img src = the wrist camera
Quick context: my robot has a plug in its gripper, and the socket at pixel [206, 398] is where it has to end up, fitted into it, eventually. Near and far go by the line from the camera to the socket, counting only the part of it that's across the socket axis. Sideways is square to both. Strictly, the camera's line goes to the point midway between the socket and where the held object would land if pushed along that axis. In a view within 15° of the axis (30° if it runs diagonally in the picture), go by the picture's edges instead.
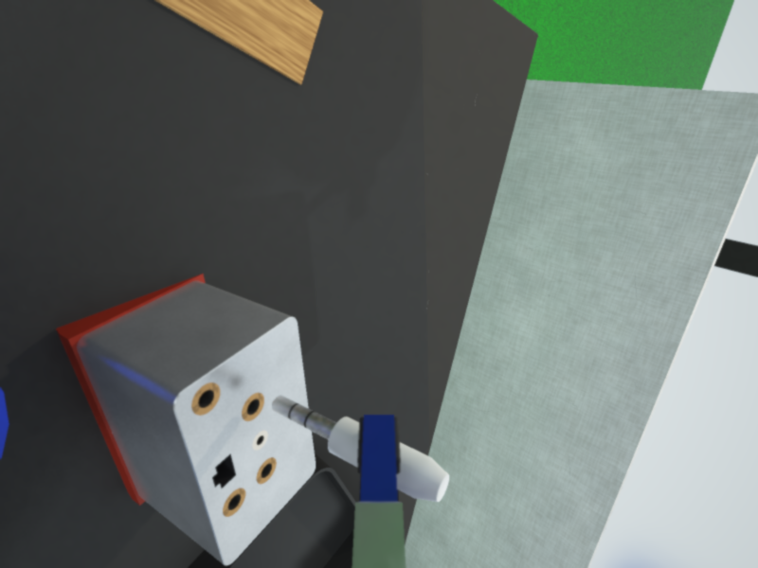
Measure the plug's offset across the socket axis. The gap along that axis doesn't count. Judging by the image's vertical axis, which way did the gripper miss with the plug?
Up
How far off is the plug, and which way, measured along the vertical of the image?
10.2 mm toward the top
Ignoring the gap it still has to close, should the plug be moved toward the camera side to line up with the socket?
Yes
